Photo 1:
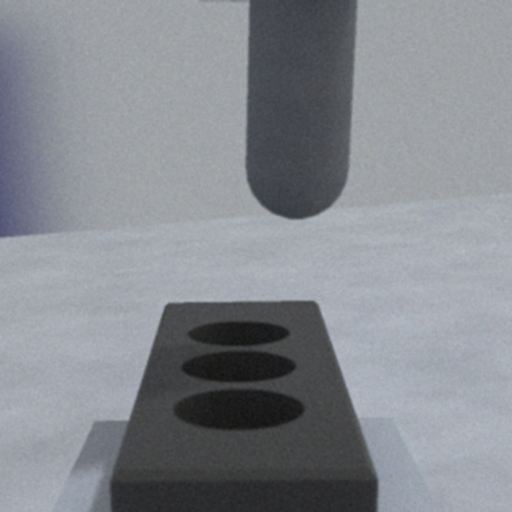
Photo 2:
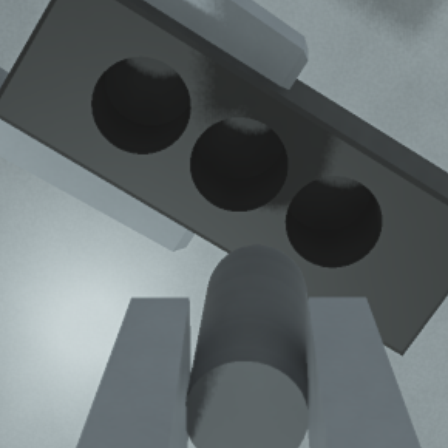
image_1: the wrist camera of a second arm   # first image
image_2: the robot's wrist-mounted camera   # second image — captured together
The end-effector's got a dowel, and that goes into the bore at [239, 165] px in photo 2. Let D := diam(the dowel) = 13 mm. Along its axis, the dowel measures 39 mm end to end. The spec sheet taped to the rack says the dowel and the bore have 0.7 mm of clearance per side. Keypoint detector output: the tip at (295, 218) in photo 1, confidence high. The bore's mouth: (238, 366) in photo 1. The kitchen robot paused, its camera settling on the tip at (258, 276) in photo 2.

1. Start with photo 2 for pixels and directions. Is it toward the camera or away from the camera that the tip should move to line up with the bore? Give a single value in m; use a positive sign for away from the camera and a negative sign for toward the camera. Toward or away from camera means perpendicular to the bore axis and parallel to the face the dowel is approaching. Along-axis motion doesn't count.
-0.0105
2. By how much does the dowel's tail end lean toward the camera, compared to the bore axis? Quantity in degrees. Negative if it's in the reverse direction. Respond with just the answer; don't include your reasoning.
-1
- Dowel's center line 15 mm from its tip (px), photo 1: (299, 97)
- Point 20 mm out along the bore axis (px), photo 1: (236, 205)
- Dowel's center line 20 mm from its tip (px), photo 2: (252, 340)
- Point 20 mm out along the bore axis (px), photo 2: (237, 208)
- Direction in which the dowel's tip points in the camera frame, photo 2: [0.06, -0.34, 0.94]
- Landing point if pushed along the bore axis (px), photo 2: (257, 233)
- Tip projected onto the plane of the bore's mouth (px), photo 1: (295, 348)
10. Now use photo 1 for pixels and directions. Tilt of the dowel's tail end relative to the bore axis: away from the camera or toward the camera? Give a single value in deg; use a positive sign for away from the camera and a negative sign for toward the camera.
-2
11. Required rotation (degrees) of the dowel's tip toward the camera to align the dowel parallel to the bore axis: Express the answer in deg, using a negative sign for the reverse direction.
2
